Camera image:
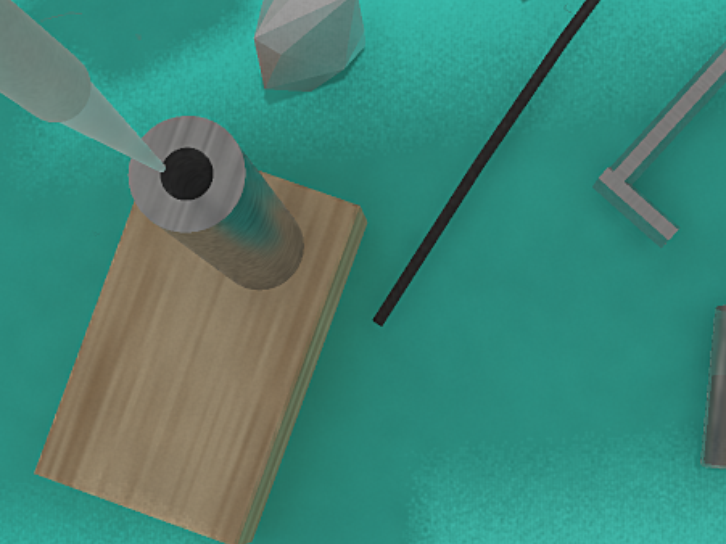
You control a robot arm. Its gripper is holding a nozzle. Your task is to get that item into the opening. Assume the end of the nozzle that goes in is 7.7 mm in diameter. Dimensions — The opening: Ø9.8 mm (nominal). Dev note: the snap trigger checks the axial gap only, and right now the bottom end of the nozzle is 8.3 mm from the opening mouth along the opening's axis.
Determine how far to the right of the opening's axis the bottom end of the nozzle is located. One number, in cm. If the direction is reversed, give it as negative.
-0.18

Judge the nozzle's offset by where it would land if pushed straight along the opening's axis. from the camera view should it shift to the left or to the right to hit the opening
to the right

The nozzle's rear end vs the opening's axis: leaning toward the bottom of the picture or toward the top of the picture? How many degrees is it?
2° down

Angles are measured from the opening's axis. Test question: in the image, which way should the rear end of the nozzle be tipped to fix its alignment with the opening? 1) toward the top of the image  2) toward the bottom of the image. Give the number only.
1

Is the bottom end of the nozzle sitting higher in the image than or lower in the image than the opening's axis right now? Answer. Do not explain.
lower

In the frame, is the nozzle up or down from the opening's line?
It's down from the line in the frame.

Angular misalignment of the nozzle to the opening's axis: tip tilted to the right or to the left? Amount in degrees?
1° right
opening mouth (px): (186, 174)
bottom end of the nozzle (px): (161, 167)
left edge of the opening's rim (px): (160, 174)
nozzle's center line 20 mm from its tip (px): (112, 130)
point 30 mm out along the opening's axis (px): (122, 110)
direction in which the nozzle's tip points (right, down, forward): [0.05, -0.01, 1.00]
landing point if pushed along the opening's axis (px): (177, 182)
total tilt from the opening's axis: 3°
